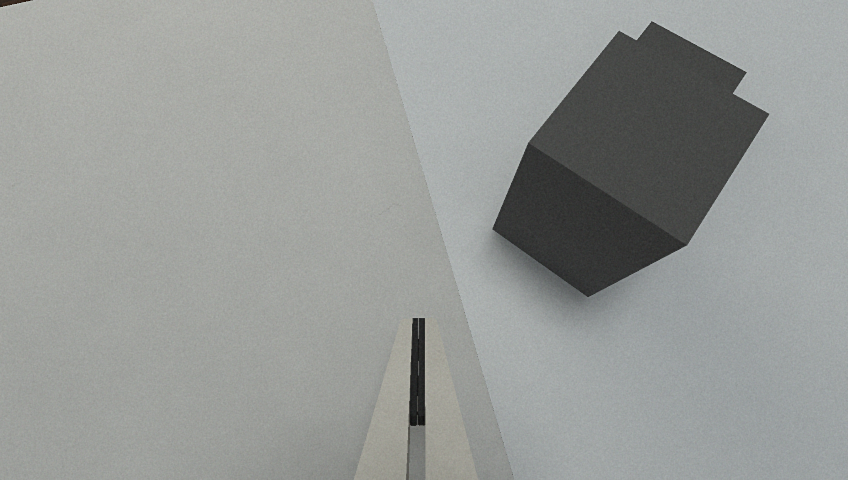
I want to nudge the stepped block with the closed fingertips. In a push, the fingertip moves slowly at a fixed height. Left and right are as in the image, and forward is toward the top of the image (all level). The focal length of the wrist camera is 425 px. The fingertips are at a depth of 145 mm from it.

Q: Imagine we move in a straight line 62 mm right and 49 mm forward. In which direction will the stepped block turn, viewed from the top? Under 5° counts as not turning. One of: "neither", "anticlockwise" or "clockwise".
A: neither

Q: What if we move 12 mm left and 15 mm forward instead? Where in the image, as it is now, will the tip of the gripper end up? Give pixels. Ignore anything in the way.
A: [383, 280]

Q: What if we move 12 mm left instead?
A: [384, 322]
